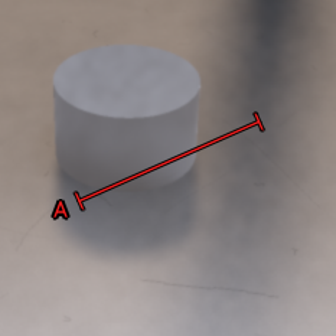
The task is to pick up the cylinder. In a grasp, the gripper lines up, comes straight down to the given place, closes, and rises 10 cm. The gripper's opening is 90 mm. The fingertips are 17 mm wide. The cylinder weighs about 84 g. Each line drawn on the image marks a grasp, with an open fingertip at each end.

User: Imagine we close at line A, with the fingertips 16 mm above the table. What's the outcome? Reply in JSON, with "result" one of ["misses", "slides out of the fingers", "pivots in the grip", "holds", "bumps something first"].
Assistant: {"result": "slides out of the fingers"}
